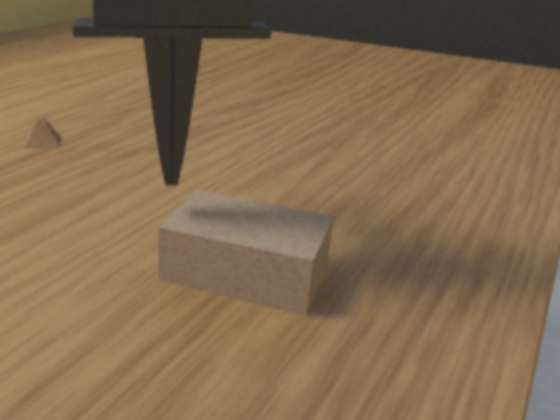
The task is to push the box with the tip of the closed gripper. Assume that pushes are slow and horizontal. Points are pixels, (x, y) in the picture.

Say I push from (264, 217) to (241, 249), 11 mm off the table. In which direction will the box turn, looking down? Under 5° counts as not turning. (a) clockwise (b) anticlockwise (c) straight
b
